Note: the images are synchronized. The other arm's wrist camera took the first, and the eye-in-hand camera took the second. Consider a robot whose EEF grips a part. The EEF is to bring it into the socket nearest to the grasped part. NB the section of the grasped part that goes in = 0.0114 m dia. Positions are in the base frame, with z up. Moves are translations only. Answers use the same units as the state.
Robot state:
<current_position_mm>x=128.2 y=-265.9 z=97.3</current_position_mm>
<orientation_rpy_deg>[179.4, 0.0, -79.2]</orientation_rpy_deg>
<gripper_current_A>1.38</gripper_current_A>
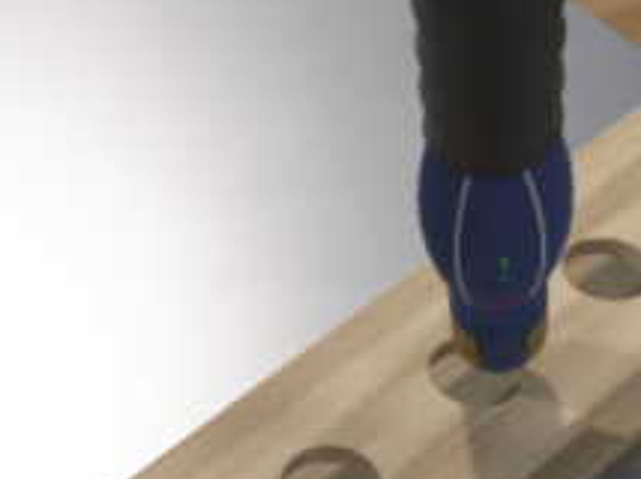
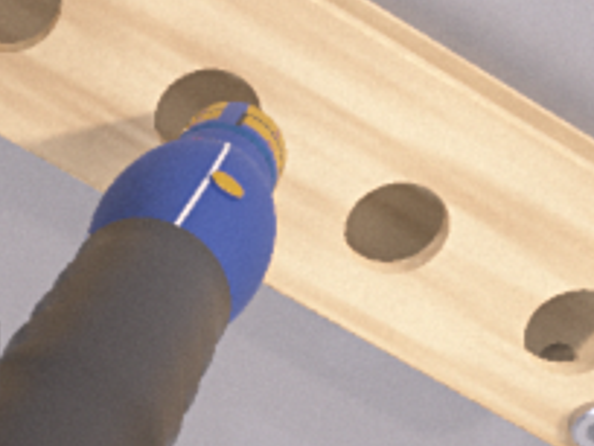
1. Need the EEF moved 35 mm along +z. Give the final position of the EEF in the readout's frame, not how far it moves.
x=128.2 y=-265.9 z=132.3

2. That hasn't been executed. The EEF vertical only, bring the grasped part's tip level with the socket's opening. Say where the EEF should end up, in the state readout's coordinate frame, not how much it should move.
x=128.2 y=-265.9 z=92.8
